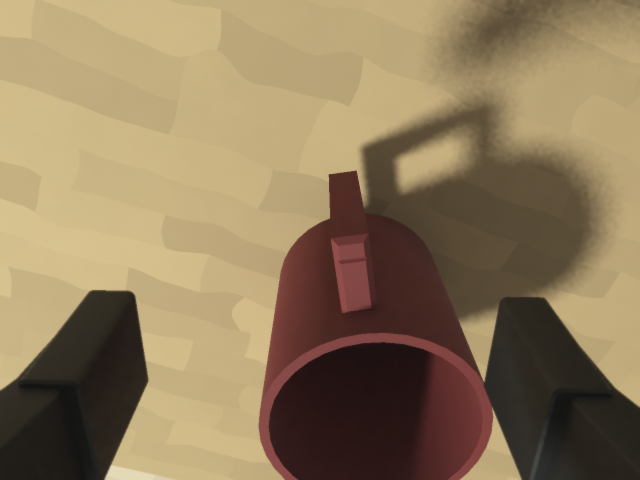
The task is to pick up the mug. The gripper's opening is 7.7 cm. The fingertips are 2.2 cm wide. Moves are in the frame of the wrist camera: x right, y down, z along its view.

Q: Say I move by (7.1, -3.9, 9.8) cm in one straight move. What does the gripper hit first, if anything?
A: The mug

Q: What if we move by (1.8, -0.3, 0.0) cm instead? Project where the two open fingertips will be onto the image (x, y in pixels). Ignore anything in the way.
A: (224, 327) and (571, 332)

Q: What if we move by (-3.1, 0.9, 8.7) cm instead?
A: (137, 318) and (336, 321)

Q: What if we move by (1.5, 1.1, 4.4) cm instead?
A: (241, 349) and (494, 353)

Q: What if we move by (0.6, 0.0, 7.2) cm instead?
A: (226, 300) and (441, 304)

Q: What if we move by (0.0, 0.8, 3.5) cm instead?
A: (183, 342) and (449, 346)
